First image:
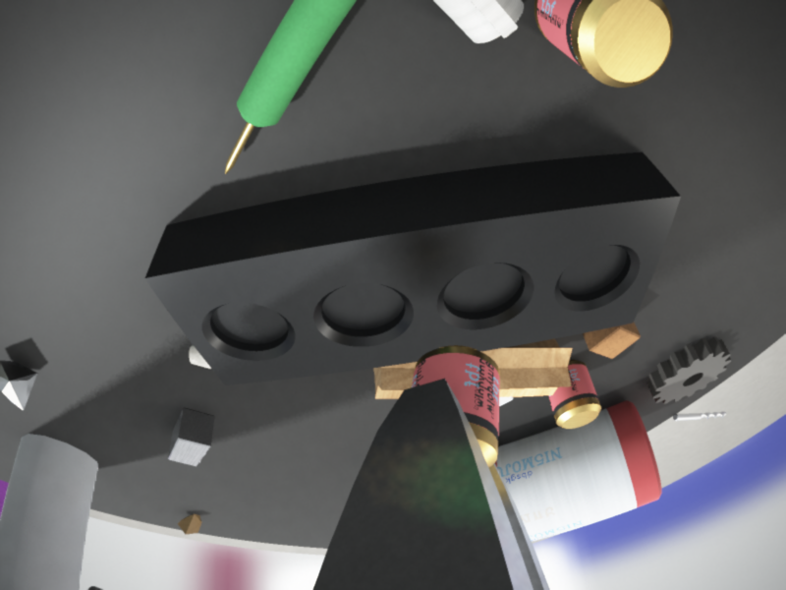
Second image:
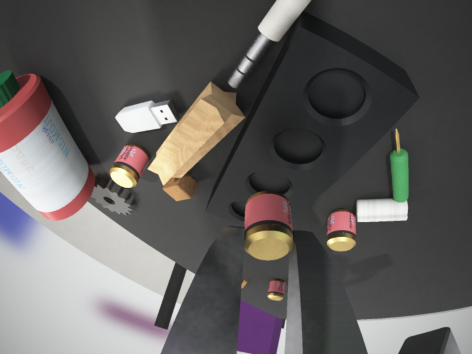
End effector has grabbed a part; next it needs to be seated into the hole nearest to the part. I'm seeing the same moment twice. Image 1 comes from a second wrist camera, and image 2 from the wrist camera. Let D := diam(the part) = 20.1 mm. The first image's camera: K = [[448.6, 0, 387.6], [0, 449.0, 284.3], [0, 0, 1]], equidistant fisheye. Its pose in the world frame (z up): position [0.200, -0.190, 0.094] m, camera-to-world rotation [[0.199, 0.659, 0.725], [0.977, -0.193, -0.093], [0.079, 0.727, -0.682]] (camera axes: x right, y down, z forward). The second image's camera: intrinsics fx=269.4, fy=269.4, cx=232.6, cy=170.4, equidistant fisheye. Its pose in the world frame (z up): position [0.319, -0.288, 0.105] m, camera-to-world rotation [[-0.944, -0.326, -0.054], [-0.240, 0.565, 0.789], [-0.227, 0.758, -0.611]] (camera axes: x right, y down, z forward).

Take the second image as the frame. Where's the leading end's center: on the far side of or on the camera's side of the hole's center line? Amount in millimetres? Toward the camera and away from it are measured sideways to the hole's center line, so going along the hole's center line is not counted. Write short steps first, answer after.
The second image: leading end at (267, 203), hole at (268, 187)
The first image: leading end at (457, 366), hole at (486, 298)
Let g be the gap along the axis, d the offset away from the second image's camera, and s the offset to the right in the second image
s ≈ 0.9 mm
In the second image it looks 7.5 mm out along the axis: 0.81 g + 0.59 d = 7.5
In the first image it looks -10.9 mm across the axis (right is positive): 0.99 d - 0.1 s = -10.9
Solving: g = 17.2 mm, d = -10.9 mm
Answer: 10.9 mm to the camera's side
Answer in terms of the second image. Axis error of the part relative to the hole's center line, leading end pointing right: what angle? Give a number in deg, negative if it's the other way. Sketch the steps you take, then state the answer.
Leading end at (267, 203)
20 mm back along its center line: (268, 238)
If it were straight, that would be at (260, 242)
The difference has a component of 7.3 px right
At about 2.4 px/mm, that's 7.3 / 2.4 = 3.0 mm
Its back end leans asin(3.0 / 20) = 9° that way, so its leading end points left
Answer: -9
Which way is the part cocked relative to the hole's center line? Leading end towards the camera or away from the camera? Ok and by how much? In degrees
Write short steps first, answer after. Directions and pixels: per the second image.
Leading end at (267, 203)
20 mm back along its center line: (268, 238)
If it were straight, that would be at (260, 242)
The difference has a component of 4.0 px towards the camera
At about 1.0 px/mm, that's 4.0 / 1.0 = 4.0 mm
Its back end leans asin(4.0 / 20) = 12° that way, so its leading end points away from the camera
Answer: 12° away
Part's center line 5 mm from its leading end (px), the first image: (456, 383)
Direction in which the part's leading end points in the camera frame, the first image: [0.17, -0.68, 0.71]
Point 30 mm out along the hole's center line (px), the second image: (259, 237)
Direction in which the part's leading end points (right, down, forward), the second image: [0.07, -0.64, 0.77]
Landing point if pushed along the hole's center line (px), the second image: (272, 174)
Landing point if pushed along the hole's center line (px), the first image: (446, 311)
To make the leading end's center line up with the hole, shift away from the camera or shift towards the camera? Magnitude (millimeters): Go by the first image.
0.9 mm towards
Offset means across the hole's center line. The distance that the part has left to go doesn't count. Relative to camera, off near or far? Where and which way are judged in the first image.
Far
